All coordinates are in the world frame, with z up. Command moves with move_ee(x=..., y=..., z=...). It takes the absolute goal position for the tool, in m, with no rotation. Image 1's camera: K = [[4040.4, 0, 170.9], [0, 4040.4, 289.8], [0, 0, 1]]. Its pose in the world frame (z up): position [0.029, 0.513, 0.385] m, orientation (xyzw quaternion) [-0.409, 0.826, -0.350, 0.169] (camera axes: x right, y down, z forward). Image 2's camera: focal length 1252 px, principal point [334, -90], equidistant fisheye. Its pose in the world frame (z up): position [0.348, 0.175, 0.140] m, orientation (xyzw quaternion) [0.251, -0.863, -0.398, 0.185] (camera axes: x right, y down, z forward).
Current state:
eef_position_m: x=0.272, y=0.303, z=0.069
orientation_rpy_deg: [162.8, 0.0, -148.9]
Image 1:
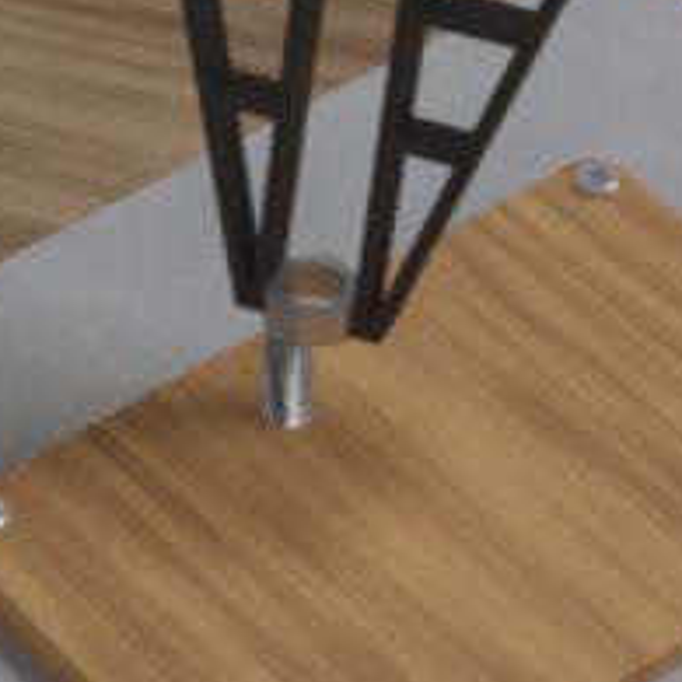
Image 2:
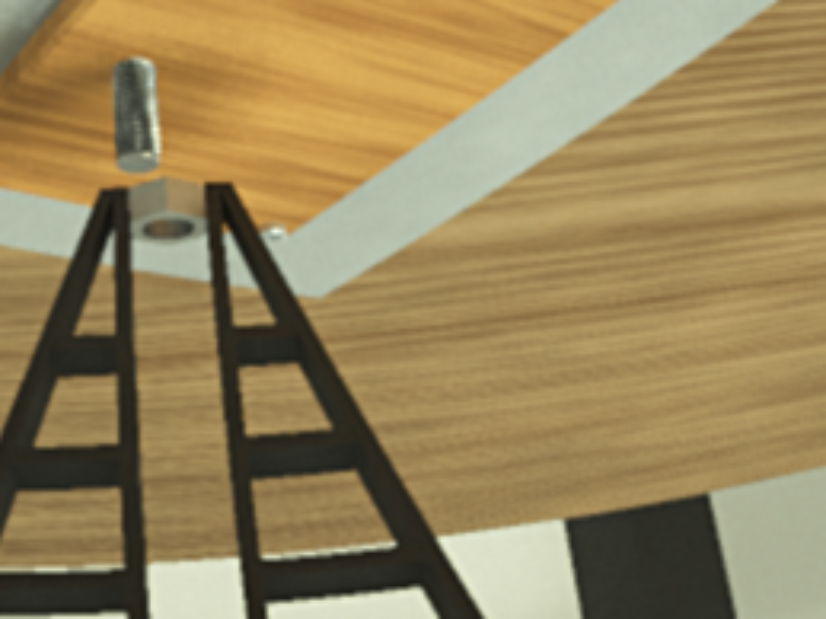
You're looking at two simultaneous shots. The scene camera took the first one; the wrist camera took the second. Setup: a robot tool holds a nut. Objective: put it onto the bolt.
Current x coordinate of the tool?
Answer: 0.272
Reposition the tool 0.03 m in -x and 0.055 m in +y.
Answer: move_ee(x=0.242, y=0.358, z=0.069)
